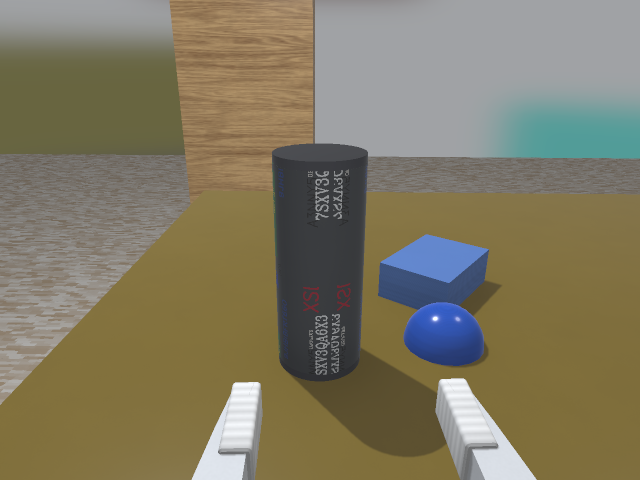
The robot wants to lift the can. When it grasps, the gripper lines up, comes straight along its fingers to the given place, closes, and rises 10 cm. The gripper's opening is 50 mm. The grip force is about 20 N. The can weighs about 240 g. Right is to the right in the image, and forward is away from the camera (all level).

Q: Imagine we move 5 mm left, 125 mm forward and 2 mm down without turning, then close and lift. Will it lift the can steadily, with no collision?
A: No

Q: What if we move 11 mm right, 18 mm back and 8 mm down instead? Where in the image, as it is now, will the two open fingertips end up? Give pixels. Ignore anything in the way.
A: [298, 470] and [492, 466]

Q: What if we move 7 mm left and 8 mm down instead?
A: [237, 420] and [408, 417]

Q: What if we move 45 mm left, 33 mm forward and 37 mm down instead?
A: [158, 416] and [289, 413]

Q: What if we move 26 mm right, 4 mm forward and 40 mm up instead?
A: [356, 265] and [545, 263]
